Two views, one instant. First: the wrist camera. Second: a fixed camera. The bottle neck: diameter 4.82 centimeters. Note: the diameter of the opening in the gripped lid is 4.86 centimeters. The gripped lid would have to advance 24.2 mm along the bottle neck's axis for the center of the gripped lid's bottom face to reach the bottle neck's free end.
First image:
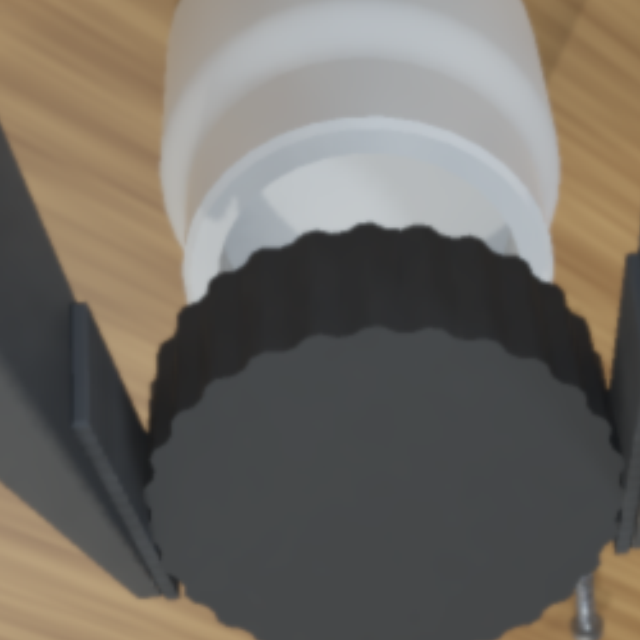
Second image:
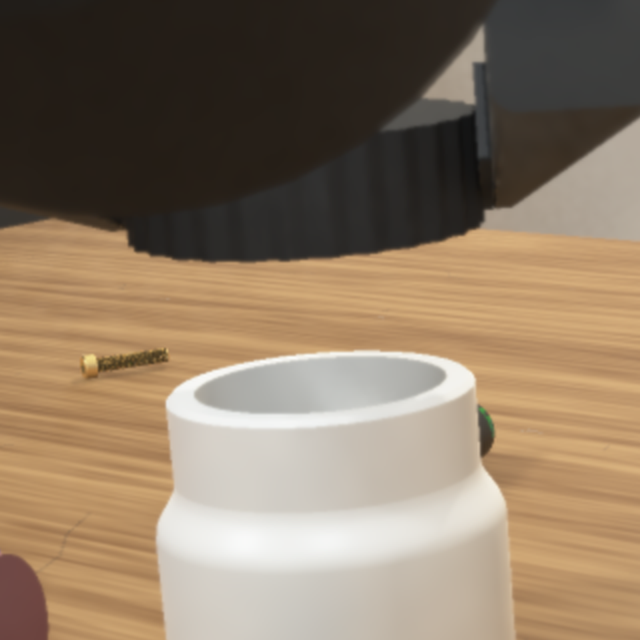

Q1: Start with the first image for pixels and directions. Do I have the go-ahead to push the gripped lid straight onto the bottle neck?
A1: Yes. It's lined up and straight, so guide it straight on.
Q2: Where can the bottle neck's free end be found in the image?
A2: [371, 285]
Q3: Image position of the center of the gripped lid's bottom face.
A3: [381, 411]
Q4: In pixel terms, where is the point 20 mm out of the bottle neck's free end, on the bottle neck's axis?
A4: [380, 388]
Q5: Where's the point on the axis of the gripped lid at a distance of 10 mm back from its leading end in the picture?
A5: [386, 469]
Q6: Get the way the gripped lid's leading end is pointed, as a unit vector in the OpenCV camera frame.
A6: [-0.12, -0.78, 0.62]
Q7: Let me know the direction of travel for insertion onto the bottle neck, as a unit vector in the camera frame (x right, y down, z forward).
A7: [-0.12, -0.78, 0.62]
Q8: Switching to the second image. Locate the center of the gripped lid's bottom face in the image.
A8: [308, 230]
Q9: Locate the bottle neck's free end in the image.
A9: [321, 383]
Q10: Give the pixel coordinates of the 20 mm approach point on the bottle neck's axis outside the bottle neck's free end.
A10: [310, 257]
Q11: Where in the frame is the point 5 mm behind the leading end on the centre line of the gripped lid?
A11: [305, 198]
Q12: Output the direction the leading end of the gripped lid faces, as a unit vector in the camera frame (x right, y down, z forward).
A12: [0.05, 0.97, 0.26]
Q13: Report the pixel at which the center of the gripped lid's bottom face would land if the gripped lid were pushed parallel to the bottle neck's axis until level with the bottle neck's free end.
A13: [321, 383]
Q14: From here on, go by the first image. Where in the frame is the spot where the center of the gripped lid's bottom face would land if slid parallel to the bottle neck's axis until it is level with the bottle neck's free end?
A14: [371, 285]
